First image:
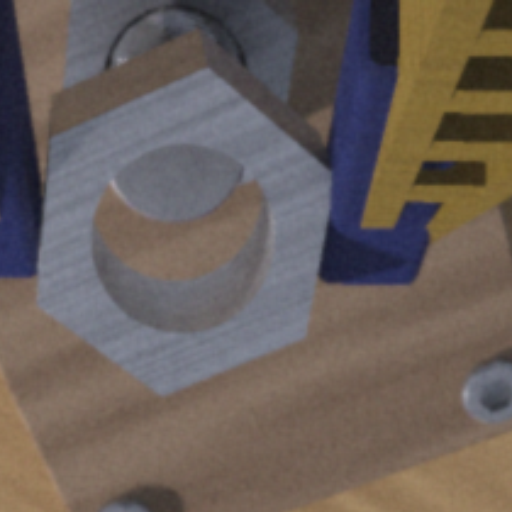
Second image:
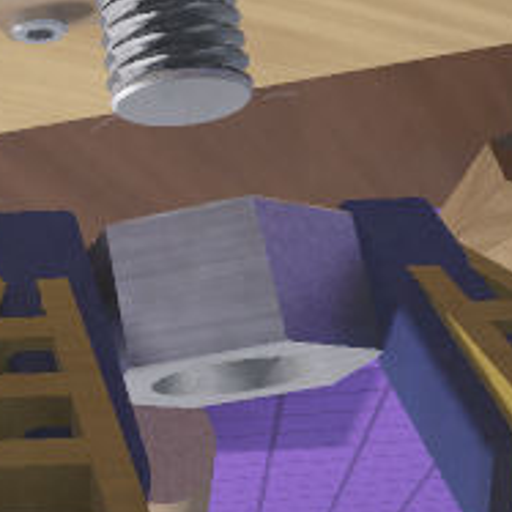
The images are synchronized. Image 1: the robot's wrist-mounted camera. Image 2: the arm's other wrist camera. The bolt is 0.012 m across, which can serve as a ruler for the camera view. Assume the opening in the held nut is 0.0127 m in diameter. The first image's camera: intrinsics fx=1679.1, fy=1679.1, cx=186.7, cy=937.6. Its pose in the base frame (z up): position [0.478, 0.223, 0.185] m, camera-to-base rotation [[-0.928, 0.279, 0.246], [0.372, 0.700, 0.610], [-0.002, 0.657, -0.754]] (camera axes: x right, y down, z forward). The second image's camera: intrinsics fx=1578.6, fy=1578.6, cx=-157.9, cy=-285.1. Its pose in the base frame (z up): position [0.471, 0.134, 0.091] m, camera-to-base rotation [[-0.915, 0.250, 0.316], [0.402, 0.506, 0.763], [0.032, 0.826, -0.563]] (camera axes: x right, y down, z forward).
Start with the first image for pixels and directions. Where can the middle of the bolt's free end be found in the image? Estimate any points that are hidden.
(174, 148)
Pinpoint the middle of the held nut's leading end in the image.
(176, 193)
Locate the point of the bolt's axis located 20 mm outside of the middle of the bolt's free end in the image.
(172, 236)
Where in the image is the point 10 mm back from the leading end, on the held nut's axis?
(183, 241)
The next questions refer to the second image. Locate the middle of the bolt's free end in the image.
(182, 103)
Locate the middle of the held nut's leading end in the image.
(206, 238)
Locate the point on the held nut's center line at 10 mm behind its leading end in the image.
(235, 374)
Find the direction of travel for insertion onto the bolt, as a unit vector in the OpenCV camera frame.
[-0.03, -0.83, 0.56]
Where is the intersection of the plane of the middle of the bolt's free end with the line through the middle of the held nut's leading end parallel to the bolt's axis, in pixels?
(185, 102)
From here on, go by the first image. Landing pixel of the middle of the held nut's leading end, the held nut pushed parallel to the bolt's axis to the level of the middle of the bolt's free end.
(177, 148)
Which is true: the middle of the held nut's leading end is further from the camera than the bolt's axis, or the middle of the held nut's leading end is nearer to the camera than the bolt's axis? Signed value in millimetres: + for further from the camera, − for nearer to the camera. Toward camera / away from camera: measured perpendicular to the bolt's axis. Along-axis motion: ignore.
0.0
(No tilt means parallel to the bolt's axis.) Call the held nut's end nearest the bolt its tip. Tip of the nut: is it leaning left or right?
Left.
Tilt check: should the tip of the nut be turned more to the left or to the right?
right
